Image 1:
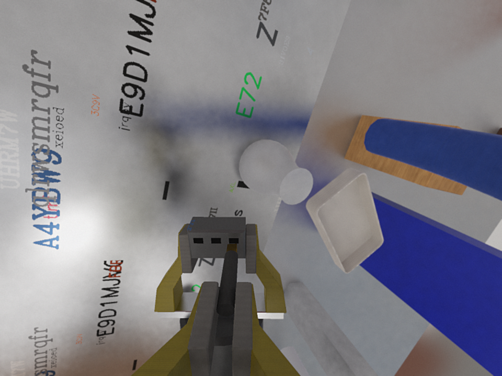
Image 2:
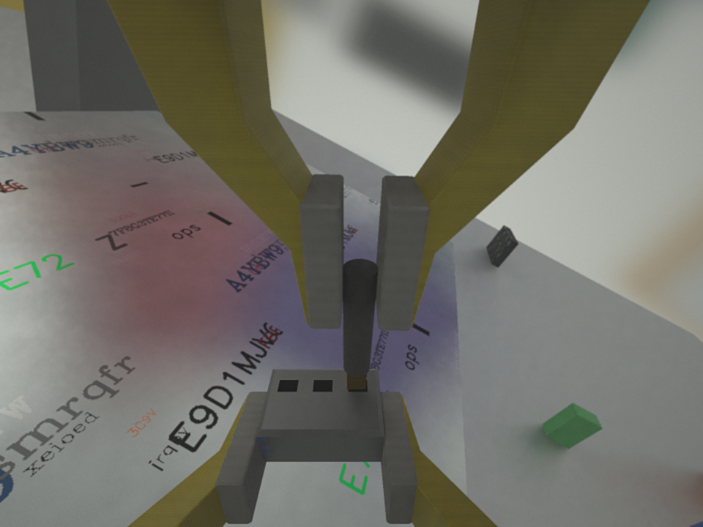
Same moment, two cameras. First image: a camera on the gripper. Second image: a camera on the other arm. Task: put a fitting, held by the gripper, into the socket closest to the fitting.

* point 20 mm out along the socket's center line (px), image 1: (231, 264)
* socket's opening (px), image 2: (357, 385)
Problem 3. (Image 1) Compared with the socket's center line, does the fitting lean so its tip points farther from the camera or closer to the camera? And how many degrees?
farther, 1 deg
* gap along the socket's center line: 0.33 cm
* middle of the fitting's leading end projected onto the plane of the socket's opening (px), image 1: (232, 242)
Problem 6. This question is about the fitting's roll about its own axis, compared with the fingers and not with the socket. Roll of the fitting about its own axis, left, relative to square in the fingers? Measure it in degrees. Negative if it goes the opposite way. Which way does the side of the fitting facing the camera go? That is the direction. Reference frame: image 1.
4
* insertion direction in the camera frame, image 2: [0.00, 0.83, 0.56]
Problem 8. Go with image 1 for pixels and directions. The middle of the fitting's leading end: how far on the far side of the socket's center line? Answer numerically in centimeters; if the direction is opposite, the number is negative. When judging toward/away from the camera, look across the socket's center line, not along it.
0.16
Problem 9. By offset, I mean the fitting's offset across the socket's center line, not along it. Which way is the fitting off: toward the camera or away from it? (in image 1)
Away from the camera, 1.6 mm.
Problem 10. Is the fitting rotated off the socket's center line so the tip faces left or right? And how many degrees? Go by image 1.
left, 1 deg
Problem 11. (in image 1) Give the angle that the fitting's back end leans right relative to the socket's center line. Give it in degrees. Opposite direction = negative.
1
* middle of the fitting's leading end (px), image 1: (232, 246)
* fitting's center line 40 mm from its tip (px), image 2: (360, 277)
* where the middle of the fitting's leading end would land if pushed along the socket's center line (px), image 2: (355, 390)
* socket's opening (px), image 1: (233, 240)
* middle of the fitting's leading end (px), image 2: (355, 383)
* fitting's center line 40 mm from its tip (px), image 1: (226, 304)
